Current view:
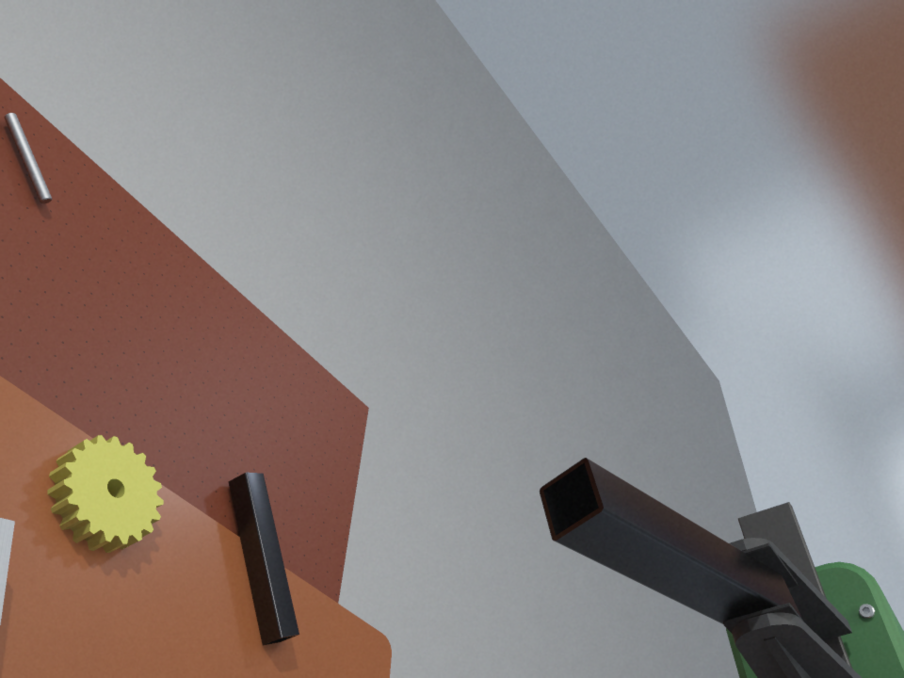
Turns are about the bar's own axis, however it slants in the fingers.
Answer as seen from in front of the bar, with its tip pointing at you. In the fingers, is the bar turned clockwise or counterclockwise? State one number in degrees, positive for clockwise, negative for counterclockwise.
-6.5
